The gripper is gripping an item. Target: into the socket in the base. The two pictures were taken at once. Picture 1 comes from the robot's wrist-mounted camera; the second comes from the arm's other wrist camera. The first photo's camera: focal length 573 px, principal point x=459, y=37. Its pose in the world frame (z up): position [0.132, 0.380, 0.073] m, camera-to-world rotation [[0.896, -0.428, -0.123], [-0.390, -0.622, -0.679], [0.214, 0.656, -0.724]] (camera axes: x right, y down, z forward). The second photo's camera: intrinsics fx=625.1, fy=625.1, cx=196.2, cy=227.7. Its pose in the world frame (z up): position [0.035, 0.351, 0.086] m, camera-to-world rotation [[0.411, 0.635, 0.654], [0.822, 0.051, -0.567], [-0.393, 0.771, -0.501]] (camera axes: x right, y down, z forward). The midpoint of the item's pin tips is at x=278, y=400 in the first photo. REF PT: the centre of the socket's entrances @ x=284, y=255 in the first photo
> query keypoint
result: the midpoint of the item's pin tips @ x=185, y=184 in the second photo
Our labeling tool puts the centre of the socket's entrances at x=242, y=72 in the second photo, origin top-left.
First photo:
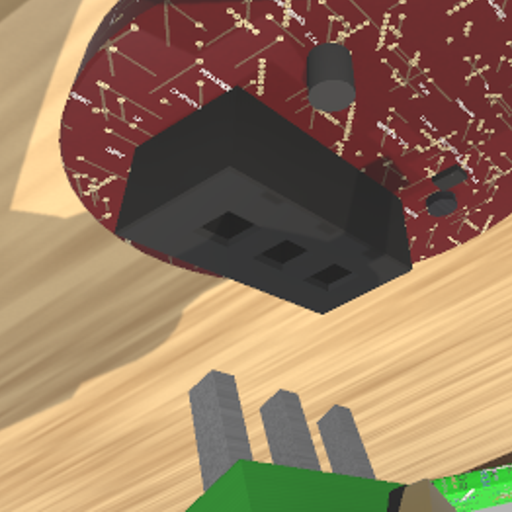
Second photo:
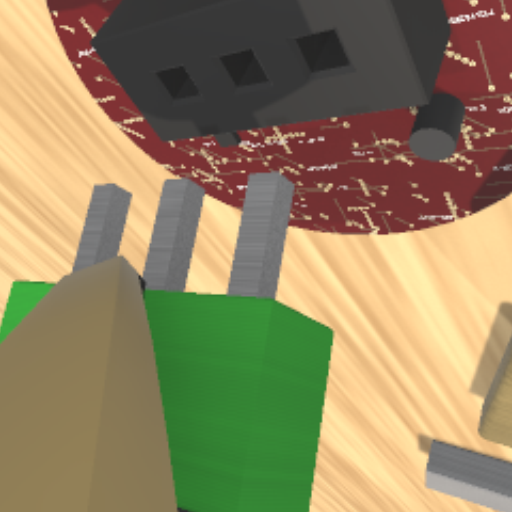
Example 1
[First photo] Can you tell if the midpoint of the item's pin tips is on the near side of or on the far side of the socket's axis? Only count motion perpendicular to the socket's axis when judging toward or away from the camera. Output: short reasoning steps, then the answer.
The first photo: leading end at x=278, y=400, socket at x=284, y=255
The second photo: leading end at x=185, y=184, socket at x=242, y=72
Let g be the gap along the axis, d the offset away from the first photo's camera, and s the offset to the right in the first photo
s ≈ -0.5 mm
In the first photo it looks 18.1 mm out along the axis: 0.88 g + 0.48 d = 18.1
In the second photo it looks 0.5 mm across the axis (right is positive): -0.99 d + 0.16 s = 0.5
Solving: g = 20.9 mm, d = -0.6 mm
Answer: near side
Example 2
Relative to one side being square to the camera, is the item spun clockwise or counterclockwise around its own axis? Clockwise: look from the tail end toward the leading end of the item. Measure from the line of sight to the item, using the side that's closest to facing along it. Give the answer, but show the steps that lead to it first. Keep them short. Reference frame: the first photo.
Across its leading end, its midline runs from x=268, y=410 to x=289, y=391
Square to the camera, that would run from x=265, y=408 to x=292, y=394
So it's rolled about 33° counterclockwise
Answer: counterclockwise
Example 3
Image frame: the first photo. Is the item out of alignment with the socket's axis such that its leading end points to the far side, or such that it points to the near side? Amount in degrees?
14° to the far side
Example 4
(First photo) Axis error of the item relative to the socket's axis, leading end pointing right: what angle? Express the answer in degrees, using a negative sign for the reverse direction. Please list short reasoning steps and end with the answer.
Leading end at x=278, y=400
10 mm back along its center line: x=300, y=477
If it were straight, that would be at x=277, y=493
The difference has a component of 23.0 px right
At about 8.84 px/mm, that's 23.0 / 8.84 = 2.6 mm
Its tail end leans asin(2.6 / 10) = 15° that way, so its leading end points left
Answer: -15
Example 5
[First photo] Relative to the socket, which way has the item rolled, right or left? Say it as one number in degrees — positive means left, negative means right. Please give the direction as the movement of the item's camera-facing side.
-2
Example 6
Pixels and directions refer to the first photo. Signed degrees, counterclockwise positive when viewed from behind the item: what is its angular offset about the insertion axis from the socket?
-2
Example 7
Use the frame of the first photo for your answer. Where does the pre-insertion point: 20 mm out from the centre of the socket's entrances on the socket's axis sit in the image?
x=283, y=393
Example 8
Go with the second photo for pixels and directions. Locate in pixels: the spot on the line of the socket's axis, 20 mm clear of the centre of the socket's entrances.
x=183, y=179
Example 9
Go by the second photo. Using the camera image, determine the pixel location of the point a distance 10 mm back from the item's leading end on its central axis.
x=167, y=265
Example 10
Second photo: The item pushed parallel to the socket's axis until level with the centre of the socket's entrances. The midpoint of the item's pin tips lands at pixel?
x=247, y=71
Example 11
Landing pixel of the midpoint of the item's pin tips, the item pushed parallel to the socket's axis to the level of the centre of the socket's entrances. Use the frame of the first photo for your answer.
x=280, y=254
